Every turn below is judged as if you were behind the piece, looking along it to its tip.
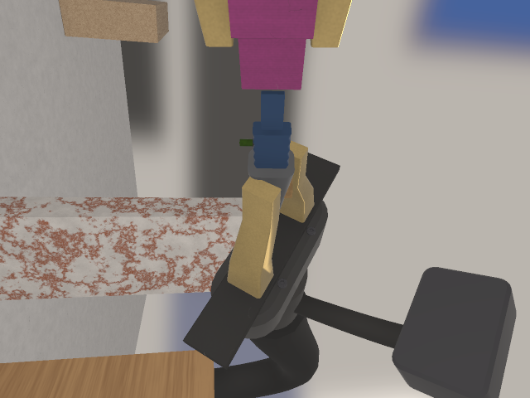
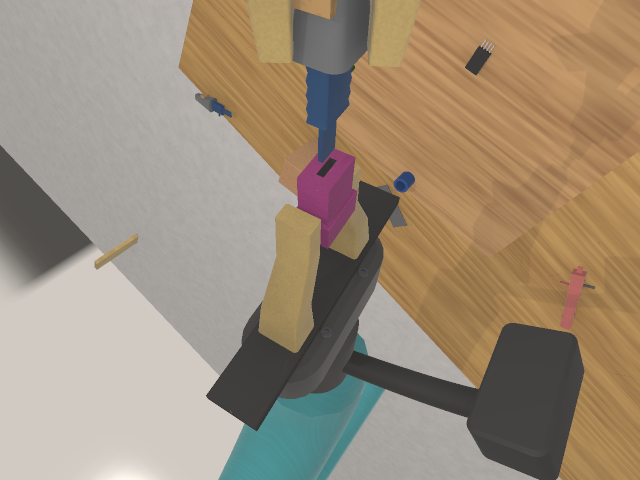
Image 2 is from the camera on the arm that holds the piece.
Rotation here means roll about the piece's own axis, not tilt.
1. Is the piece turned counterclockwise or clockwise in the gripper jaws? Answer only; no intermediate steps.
clockwise
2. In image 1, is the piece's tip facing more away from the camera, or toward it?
toward
